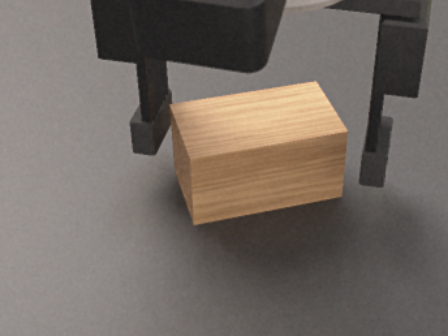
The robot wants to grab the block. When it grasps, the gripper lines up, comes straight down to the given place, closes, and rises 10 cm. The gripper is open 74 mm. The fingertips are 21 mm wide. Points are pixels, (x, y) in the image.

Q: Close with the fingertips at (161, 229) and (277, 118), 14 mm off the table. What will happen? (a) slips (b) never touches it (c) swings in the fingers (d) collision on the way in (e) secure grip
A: d
